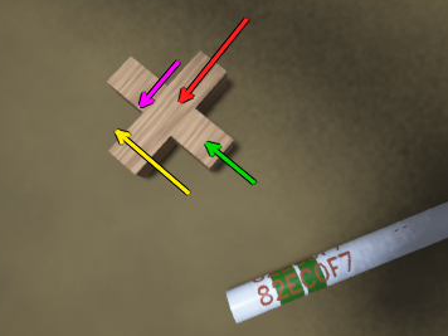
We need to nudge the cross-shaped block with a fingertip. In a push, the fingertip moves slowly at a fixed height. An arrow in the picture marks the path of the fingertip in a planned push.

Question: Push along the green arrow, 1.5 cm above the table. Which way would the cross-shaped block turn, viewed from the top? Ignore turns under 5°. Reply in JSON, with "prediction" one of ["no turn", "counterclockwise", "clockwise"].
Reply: {"prediction": "no turn"}
